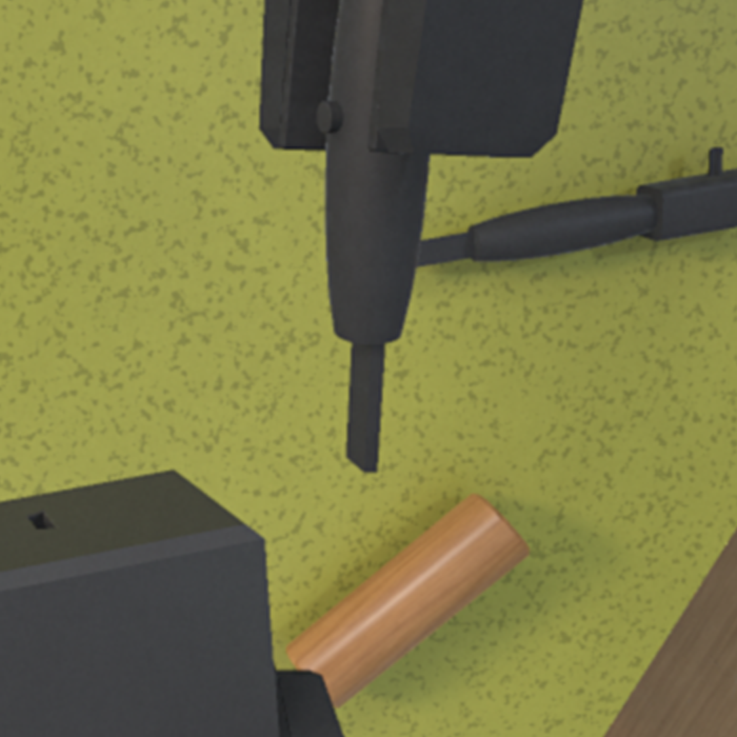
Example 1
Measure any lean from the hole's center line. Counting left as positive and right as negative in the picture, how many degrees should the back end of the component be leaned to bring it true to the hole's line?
4°
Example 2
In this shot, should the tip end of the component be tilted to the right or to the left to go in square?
It should be tilted to the right.
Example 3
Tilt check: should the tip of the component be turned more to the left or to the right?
right
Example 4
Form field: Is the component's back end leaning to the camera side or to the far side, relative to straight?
The back end leans 9° to the camera side.
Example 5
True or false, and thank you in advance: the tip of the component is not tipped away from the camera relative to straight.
False
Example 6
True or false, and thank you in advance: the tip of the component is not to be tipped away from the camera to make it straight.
True
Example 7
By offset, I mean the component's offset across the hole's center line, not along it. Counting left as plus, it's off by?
-29.7 mm
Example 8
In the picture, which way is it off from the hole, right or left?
right
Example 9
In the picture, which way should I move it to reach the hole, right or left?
left
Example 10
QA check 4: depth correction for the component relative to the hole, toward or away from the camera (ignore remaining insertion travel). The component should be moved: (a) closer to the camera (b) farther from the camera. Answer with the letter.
a
